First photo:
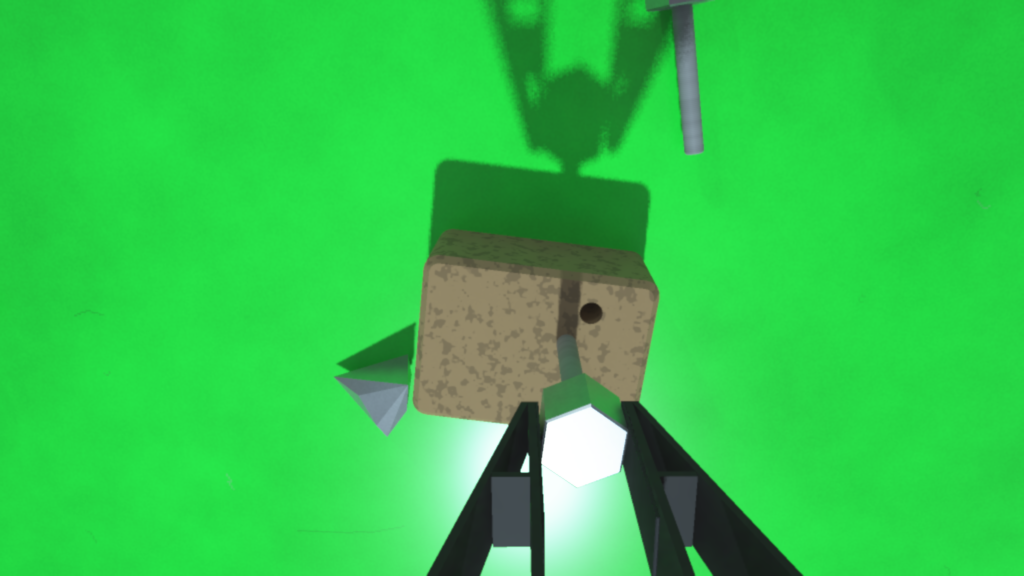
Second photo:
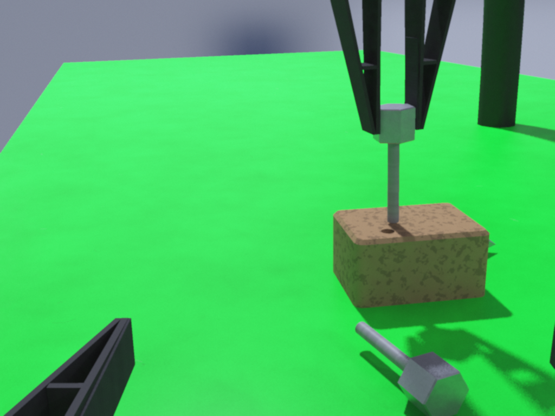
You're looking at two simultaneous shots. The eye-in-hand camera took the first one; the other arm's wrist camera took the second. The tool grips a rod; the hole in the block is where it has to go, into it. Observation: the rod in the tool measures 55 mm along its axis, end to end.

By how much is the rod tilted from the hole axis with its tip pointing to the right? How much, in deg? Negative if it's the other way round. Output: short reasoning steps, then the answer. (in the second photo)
Tip at (393, 221)
50 mm back along its center line: (393, 117)
If it were straight, that would be at (396, 117)
The difference has a component of 2.6 px to the left
At about 2.24 px/mm, that's 2.6 / 2.24 = 1.2 mm
Its tail end leans asin(1.2 / 50) = 1° that way, so its tip points to the right
Answer: 1
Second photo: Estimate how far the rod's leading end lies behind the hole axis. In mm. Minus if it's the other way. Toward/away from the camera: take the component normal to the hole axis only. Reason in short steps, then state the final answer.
The second photo: tip at (393, 221), hole at (387, 231)
The first photo: tip at (566, 343), hole at (591, 313)
Let g be the gap along the axis, d the offset away from the second photo's camera, and s the offset to the right in the second photo
s ≈ 2.3 mm
In the second photo it looks 4.5 mm out along the axis: 0.94 g + 0.33 d = 4.5
In the first photo it looks -8.3 mm across the axis (right is positive): -0.62 d - 0.78 s = -8.3
Solving: g = 1.1 mm, d = 10.5 mm
Answer: 10.5
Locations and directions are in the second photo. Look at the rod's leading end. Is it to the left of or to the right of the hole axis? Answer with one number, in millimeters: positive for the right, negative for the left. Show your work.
Tip at (393, 221), hole at (387, 231)
Gap along the axis ≈ 1.1 mm
Pushed straight in, it lands at (393, 224)
Its miss has a component of 5.0 px to the right
Scale that way ≈ 2.16 px/mm
Offset = 5.0 / 2.16 = 2.3 mm
Answer: 2.3
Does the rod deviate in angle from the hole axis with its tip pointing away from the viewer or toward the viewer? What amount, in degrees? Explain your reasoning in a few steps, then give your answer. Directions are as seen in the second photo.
If it were straight, the rod would be seen about 71° from end-on
It's seen about 71° from end-on
Its tail end leans 71 - 71 = 0°
Answer: 0°
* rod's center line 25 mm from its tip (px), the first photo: (572, 382)
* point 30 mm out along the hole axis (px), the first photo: (600, 357)
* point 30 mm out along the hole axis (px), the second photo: (389, 168)
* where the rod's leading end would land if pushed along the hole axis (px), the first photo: (566, 341)
